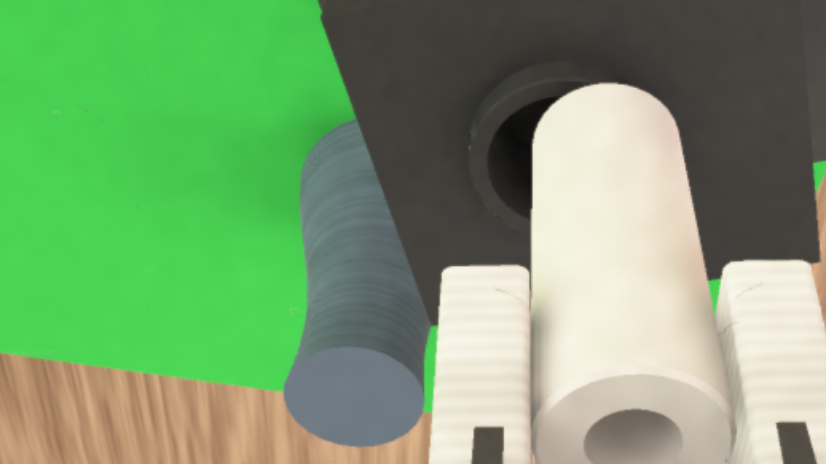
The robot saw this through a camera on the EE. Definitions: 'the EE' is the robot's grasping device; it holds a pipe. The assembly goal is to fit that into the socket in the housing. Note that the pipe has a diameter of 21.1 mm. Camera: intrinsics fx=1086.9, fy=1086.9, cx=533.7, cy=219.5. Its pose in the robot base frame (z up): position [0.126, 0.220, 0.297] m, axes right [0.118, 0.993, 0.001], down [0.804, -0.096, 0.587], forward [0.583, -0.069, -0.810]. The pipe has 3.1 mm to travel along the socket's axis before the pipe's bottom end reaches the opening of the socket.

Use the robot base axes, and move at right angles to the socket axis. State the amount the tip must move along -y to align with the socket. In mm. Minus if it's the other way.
6
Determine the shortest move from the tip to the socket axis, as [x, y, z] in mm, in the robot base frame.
[4.0, -6.3, 0.0]
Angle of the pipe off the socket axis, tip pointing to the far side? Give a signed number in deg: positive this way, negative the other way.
0
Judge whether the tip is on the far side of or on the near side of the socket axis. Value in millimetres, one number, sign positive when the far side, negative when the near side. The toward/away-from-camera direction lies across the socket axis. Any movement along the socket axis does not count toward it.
-4
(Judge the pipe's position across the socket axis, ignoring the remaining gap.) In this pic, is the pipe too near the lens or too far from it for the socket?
Too near
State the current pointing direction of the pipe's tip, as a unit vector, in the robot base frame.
[-0.01, 0.01, -1.00]
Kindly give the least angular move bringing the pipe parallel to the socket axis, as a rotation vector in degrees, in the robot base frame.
[0, 0, 0]
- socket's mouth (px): [564, 163]
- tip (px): [606, 148]
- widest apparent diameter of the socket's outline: 155 px
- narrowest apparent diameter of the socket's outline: 130 px
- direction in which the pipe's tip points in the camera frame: [0.00, -0.59, 0.81]
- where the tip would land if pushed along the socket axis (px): [605, 136]
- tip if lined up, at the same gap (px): [565, 175]
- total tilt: 0 degrees
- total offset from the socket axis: 7 mm
